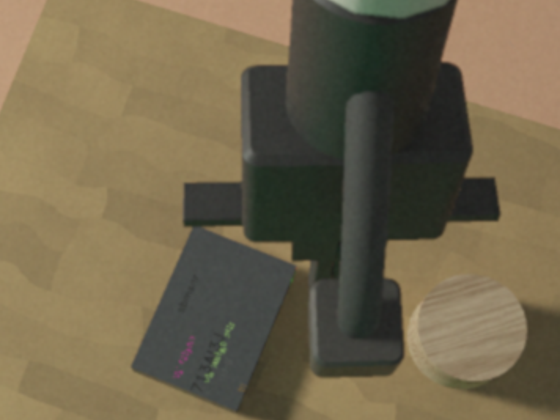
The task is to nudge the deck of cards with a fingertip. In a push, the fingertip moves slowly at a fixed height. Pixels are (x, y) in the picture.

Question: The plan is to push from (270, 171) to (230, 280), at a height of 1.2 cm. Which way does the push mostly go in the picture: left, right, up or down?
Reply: down

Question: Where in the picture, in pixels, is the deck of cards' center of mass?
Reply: (214, 318)

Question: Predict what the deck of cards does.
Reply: It slides along with almost no turn.
